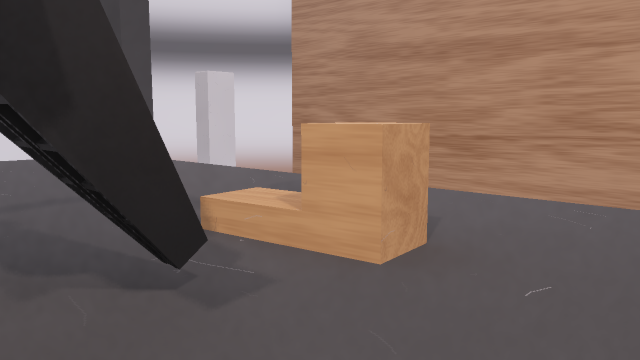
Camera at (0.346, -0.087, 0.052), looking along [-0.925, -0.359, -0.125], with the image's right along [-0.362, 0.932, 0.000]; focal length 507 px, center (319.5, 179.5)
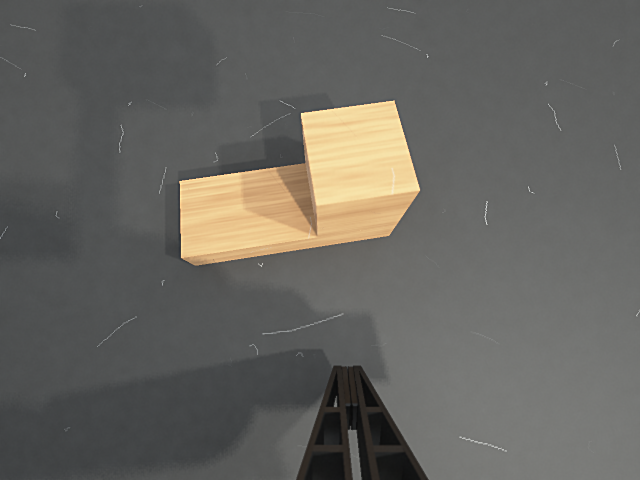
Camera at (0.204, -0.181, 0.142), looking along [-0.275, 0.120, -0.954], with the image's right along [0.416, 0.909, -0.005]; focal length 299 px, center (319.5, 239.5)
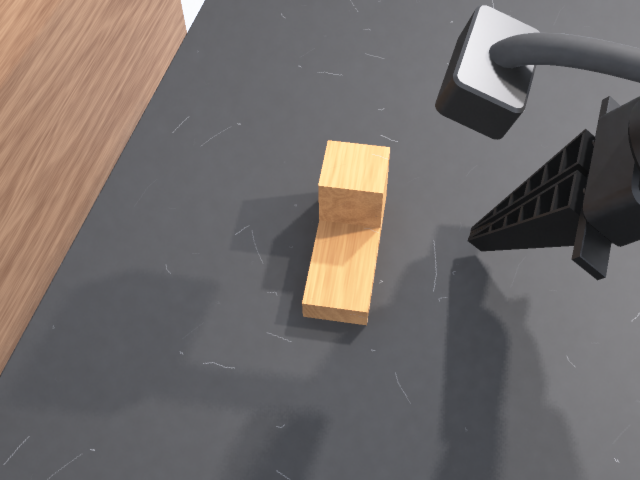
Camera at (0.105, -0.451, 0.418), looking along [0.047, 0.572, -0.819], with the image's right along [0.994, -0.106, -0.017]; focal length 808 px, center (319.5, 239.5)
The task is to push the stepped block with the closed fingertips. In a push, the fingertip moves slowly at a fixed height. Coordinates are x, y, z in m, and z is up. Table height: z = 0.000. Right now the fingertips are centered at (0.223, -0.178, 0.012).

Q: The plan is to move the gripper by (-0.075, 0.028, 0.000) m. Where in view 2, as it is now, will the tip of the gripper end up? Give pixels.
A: (330, 195)

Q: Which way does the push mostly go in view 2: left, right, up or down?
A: up

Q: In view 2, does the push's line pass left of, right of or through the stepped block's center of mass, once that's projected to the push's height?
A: Right of it

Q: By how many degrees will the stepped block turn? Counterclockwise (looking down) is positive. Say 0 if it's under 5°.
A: 14

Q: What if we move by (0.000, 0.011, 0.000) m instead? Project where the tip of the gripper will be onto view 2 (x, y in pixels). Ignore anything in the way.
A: (370, 365)

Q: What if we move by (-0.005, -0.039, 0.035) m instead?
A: (221, 443)

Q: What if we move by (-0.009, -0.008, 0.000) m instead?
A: (317, 363)

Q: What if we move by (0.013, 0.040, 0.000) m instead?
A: (450, 364)

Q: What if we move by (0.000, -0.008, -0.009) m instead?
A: (328, 383)
